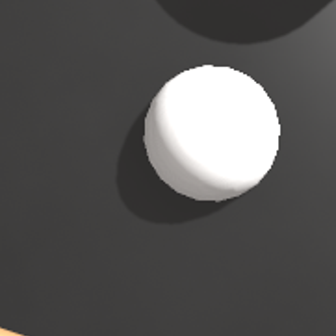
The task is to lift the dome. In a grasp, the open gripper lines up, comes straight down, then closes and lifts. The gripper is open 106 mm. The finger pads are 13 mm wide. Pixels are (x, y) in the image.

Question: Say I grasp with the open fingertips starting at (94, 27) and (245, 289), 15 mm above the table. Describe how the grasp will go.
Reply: It slips out of the fingers as they lift.
